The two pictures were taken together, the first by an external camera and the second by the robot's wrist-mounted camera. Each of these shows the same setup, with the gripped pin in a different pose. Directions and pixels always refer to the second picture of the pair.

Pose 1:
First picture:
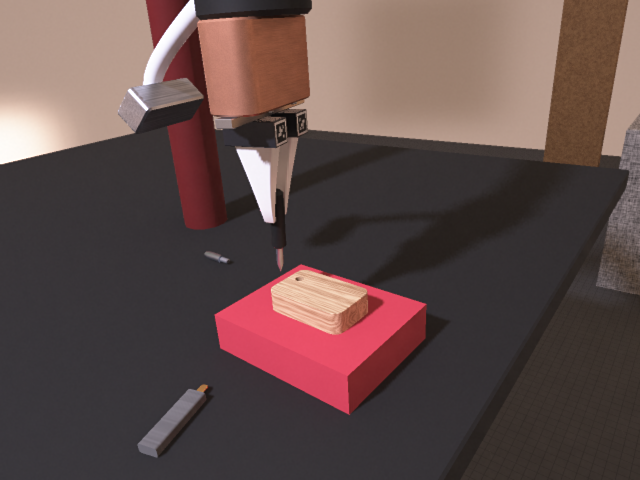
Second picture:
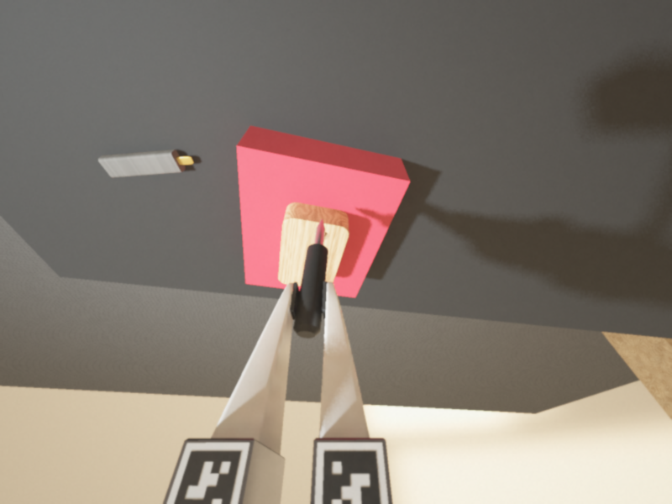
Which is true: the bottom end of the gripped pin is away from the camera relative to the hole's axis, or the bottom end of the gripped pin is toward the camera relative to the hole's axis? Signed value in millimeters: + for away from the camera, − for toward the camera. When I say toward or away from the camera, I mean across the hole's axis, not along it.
-16
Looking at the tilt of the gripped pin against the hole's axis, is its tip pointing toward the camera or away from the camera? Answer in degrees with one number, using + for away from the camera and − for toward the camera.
-4
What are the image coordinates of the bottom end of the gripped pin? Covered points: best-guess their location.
[322, 219]
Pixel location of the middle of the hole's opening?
[323, 235]
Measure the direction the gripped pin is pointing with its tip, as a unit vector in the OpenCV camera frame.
[0.06, -0.76, 0.65]

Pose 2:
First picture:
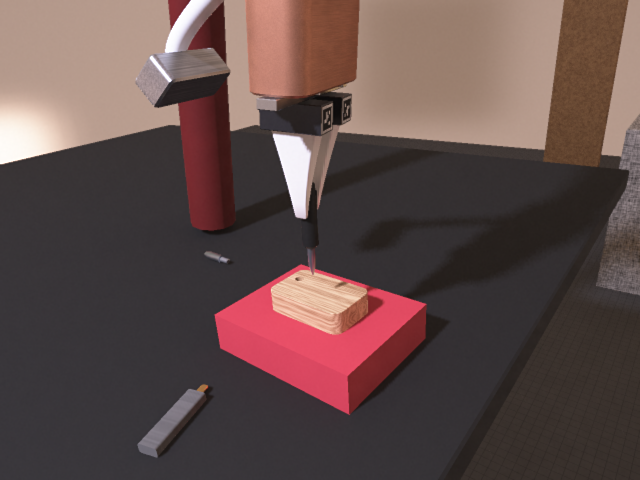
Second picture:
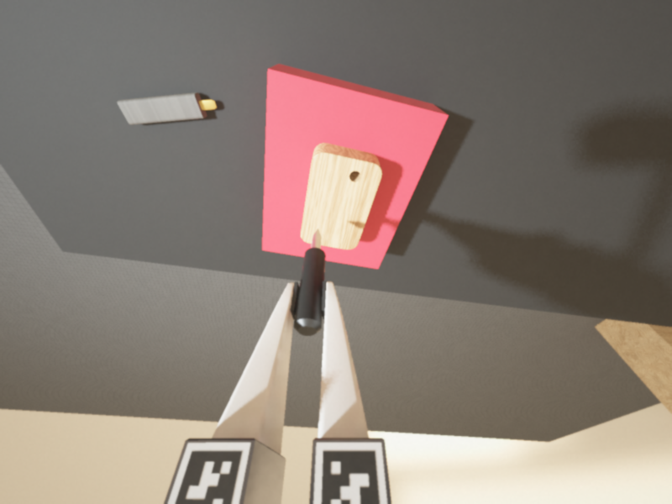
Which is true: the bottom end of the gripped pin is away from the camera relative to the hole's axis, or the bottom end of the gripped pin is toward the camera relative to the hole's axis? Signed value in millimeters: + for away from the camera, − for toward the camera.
25
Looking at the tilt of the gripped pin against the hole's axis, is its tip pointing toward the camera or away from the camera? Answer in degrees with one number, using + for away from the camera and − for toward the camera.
0
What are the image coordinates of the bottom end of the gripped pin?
[317, 229]
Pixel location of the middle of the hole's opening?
[355, 176]
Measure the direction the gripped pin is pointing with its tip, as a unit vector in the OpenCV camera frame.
[0.01, -0.65, 0.76]
